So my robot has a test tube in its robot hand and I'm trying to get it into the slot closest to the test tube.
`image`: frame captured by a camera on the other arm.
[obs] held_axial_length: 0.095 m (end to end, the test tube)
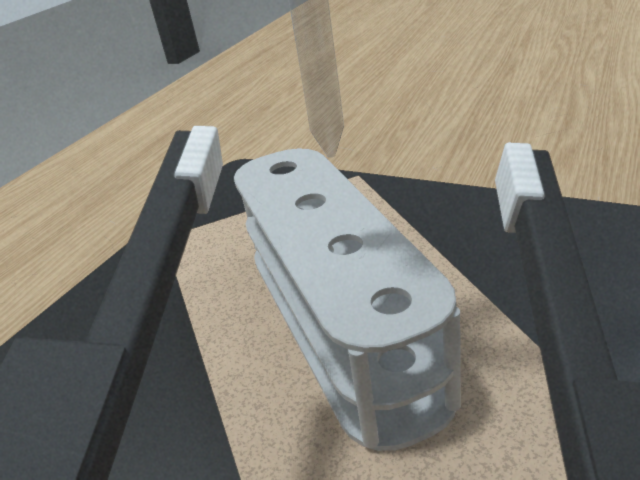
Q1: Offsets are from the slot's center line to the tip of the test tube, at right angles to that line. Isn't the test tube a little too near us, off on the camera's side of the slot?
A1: No
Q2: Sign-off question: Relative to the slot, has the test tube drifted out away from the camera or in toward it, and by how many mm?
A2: Out away from the camera, 1 mm
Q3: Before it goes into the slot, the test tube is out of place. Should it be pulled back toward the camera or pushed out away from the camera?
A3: Pulled back
